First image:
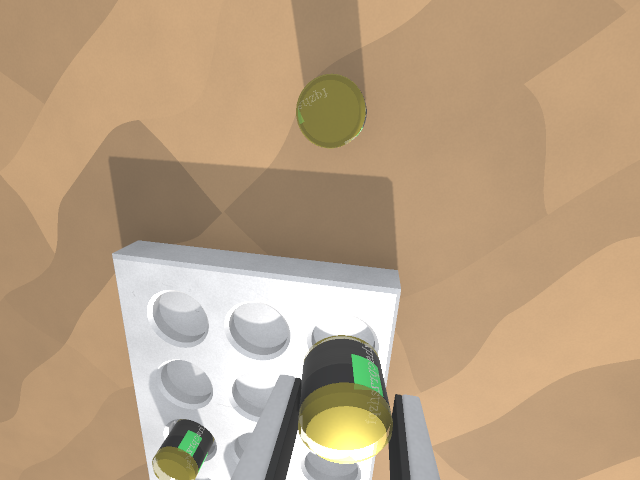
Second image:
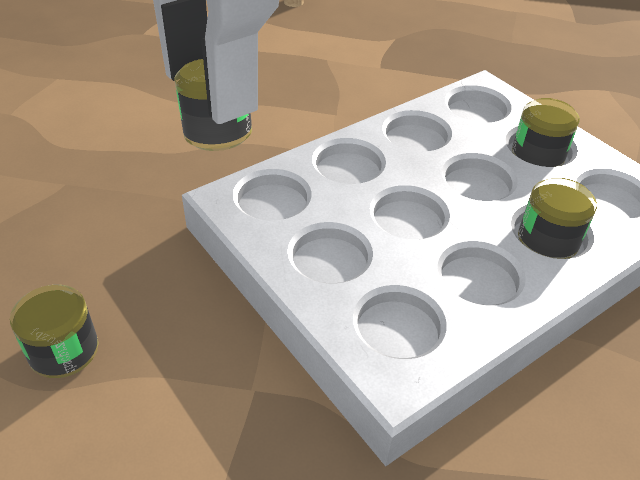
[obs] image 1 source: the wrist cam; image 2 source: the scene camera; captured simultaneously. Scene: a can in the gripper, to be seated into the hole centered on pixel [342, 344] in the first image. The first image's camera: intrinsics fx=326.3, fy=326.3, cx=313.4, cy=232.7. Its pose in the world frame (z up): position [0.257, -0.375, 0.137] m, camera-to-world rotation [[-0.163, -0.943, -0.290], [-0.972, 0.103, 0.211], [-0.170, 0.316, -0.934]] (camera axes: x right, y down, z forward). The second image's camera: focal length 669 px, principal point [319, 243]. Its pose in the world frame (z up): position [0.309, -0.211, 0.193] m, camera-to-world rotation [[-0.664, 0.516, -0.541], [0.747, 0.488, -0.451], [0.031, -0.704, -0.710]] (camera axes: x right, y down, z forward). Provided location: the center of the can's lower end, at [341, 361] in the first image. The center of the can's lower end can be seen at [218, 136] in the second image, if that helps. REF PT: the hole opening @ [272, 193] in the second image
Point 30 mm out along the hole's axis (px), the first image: [334, 400]
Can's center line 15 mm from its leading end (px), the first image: [343, 403]
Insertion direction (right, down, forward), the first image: [0.17, -0.32, 0.93]
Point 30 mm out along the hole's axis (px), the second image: [270, 130]
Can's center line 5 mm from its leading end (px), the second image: [217, 123]
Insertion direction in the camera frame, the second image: [-0.03, 0.70, 0.71]
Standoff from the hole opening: 3.48 cm
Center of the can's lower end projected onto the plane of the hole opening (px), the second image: [225, 211]
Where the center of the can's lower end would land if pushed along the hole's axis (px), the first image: [349, 303]
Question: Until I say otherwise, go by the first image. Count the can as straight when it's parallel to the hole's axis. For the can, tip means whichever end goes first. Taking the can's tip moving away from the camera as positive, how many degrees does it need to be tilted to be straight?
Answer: 1.5°
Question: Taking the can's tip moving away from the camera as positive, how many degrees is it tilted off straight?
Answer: -1.5°
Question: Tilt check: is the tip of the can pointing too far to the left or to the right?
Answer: left
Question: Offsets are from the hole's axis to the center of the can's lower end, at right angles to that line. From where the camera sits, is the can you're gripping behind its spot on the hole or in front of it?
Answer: In front
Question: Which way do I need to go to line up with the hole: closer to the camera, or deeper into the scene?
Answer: Deeper into the scene.
